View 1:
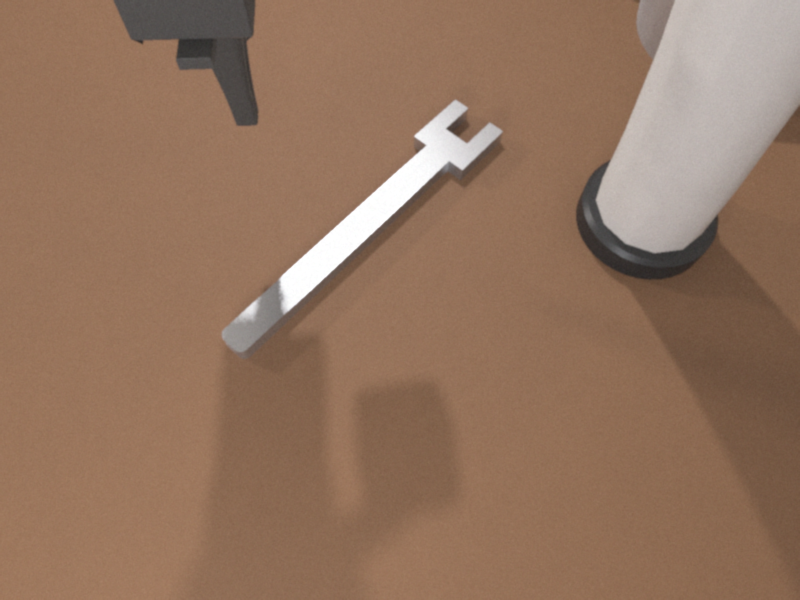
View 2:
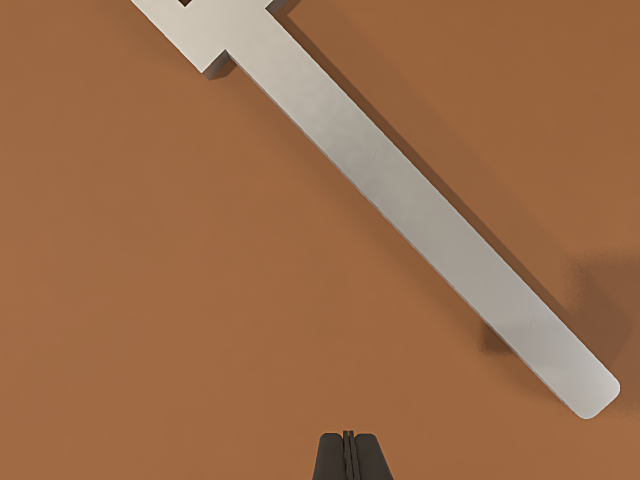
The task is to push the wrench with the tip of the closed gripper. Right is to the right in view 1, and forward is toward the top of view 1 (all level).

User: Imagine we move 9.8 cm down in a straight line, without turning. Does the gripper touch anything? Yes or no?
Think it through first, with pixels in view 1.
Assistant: Path of the gripper's tip: (247, 118) to (275, 215)
Height above the table: 9.1 cm to -0.7 cm
After 9.2 cm, a finger hits the table at (282, 211).
Answer: Yes
